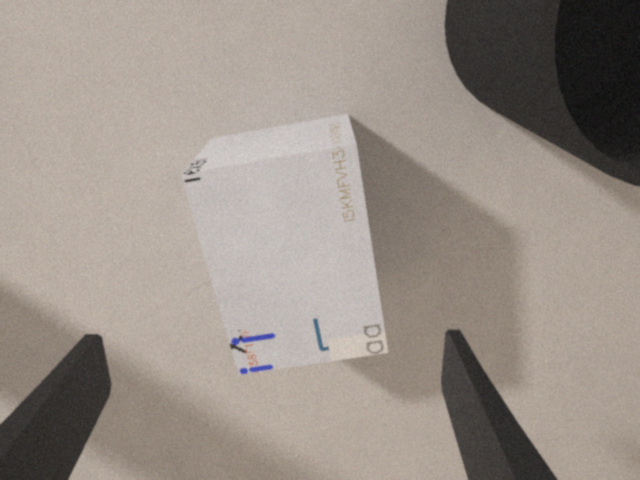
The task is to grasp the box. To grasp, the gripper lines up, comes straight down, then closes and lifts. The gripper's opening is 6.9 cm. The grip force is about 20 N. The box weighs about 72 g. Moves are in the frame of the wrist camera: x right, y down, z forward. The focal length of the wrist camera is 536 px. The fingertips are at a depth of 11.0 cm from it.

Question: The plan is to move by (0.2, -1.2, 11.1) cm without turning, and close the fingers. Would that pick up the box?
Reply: Yes.

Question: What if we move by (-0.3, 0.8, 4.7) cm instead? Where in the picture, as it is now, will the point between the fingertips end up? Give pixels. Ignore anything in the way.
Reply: (279, 349)

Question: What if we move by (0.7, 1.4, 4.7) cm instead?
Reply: (313, 372)

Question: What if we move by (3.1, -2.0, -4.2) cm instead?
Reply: (495, 272)

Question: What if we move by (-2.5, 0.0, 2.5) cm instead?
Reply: (182, 337)

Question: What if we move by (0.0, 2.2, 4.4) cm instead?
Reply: (287, 402)

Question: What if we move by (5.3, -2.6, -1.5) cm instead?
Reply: (568, 230)

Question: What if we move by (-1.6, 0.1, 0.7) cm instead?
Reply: (205, 358)
